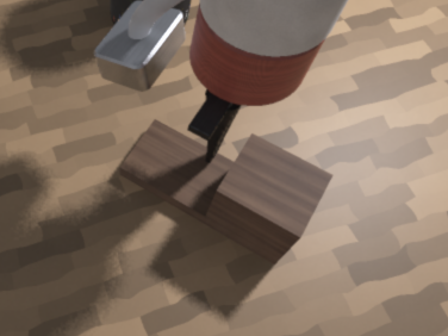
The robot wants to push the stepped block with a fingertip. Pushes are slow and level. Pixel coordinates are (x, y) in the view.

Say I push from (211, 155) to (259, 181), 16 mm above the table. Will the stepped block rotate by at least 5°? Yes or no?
Yes
